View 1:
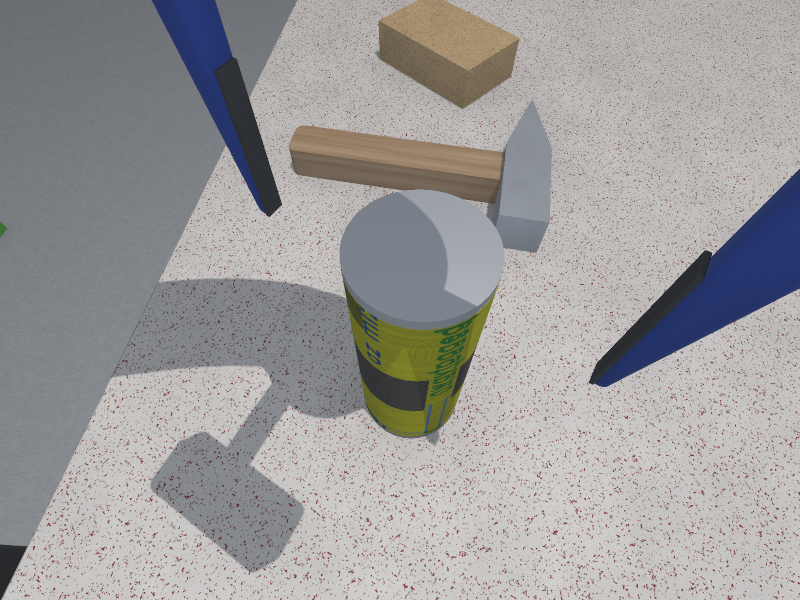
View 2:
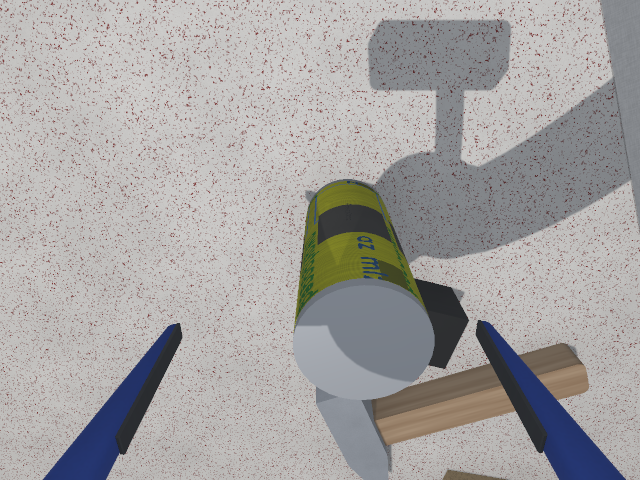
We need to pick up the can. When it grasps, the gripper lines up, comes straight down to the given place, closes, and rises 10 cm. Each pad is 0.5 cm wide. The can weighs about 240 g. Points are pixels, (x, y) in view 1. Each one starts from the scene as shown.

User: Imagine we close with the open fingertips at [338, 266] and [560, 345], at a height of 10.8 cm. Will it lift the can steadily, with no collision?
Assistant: Yes.

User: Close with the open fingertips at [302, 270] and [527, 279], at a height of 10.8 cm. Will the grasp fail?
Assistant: No

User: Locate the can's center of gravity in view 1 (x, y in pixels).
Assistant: [414, 340]

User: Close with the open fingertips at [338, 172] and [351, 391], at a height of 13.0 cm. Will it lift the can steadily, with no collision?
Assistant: No

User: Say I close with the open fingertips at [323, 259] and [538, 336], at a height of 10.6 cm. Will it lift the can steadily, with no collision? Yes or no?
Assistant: Yes

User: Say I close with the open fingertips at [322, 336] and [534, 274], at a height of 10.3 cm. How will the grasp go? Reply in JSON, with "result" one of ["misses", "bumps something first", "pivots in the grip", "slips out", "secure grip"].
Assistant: {"result": "secure grip"}

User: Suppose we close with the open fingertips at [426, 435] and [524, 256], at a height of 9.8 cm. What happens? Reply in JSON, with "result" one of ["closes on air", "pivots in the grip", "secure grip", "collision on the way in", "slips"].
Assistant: {"result": "slips"}

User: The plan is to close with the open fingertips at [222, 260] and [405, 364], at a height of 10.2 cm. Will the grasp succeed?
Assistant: No.

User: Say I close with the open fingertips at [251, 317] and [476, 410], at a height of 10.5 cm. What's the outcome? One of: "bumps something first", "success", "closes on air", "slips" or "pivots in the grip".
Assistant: closes on air

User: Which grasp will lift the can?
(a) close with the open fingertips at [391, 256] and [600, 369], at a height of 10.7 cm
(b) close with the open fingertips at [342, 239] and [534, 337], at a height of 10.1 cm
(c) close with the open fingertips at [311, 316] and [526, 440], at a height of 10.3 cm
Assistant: (b)

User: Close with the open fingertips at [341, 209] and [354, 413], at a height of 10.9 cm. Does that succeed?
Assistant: No
